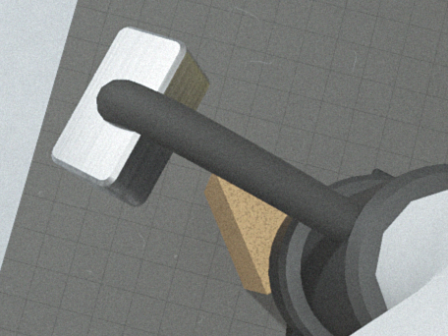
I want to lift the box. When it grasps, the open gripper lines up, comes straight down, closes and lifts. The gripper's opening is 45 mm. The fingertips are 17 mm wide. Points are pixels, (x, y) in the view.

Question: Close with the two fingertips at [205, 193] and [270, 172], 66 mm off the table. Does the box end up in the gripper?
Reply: Yes.
